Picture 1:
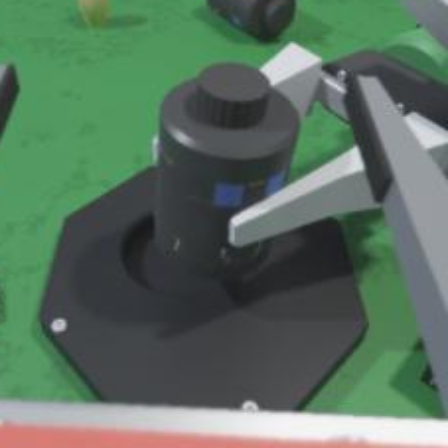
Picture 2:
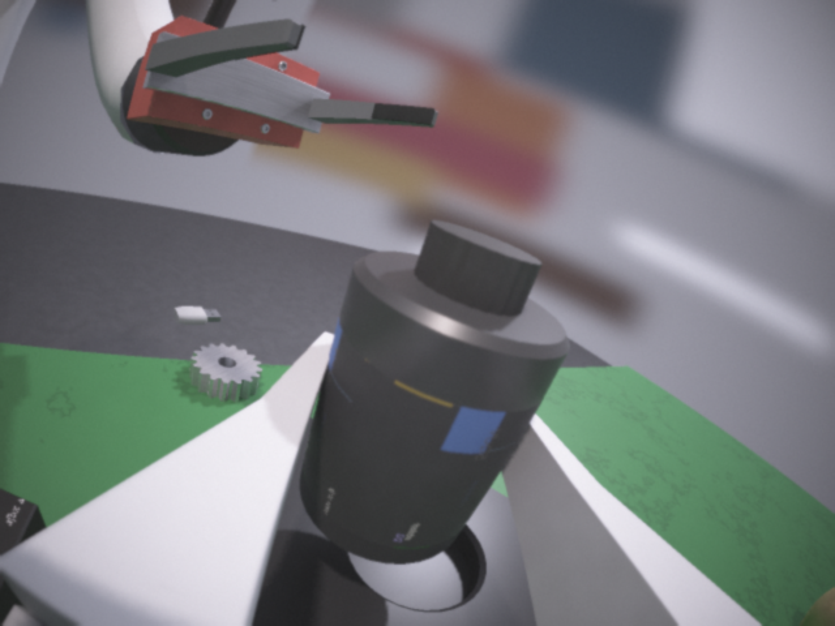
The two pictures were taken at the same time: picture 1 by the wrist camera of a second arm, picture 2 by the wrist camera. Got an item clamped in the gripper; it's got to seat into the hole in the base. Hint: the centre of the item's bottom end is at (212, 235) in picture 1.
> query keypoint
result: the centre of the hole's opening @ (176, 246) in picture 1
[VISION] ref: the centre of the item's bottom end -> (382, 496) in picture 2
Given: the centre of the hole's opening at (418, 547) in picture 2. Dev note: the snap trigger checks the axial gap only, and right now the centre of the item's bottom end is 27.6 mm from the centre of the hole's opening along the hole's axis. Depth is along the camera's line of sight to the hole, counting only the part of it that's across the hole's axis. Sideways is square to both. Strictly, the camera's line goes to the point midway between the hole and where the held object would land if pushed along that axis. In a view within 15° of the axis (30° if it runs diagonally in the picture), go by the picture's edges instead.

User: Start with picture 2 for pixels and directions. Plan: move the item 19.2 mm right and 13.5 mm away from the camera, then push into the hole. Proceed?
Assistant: Not yet. Tilt the item's upper end 4° away from the camera, pivoting on its bottom. Then make that move, and push it straight in.
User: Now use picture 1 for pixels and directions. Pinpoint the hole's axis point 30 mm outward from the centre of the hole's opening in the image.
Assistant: (175, 205)
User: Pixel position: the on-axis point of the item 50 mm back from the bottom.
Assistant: (224, 149)
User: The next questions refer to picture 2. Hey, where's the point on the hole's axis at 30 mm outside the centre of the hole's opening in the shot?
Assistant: (450, 496)
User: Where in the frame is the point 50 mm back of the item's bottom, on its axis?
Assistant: (438, 364)
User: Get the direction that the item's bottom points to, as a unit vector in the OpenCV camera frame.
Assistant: [-0.31, 0.88, 0.35]
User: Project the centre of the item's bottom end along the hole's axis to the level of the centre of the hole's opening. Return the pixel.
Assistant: (357, 545)
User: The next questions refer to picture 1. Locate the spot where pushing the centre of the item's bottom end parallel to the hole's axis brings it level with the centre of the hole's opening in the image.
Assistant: (210, 273)
